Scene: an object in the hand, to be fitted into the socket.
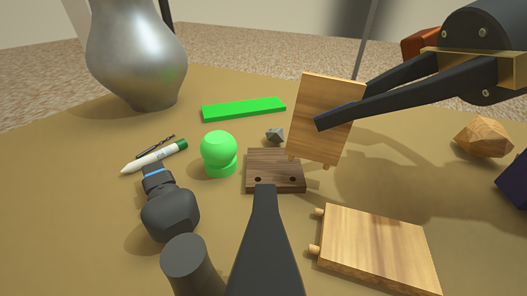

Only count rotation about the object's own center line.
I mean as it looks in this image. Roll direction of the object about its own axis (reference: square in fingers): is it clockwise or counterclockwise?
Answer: clockwise
